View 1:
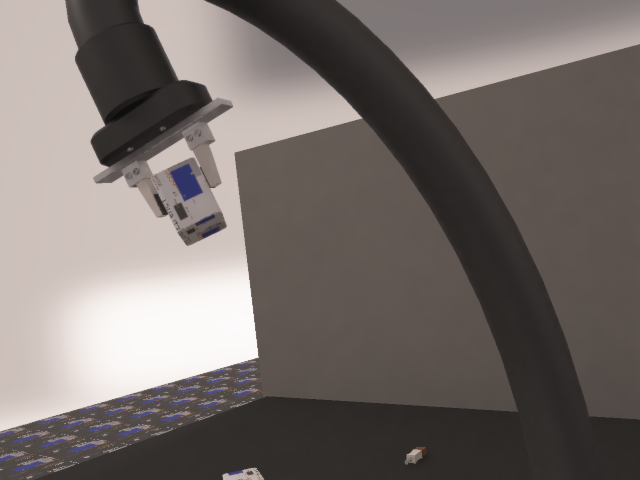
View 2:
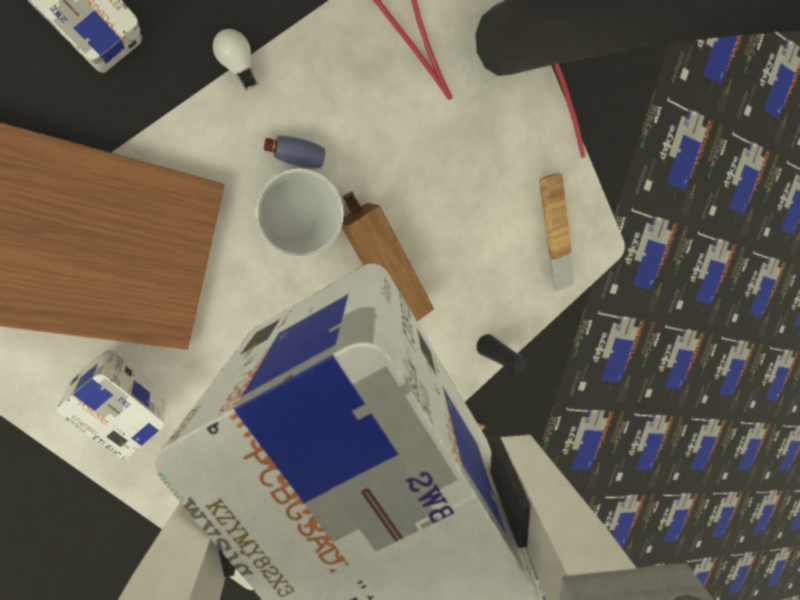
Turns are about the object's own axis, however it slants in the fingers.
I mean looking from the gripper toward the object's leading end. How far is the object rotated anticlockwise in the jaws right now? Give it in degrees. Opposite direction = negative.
27.5

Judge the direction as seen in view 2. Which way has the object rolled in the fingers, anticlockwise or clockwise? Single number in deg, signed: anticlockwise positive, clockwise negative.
27.5

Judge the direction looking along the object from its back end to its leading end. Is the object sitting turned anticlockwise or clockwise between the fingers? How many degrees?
Anticlockwise, 27.5°

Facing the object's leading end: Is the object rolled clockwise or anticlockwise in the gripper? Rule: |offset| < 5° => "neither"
Clockwise
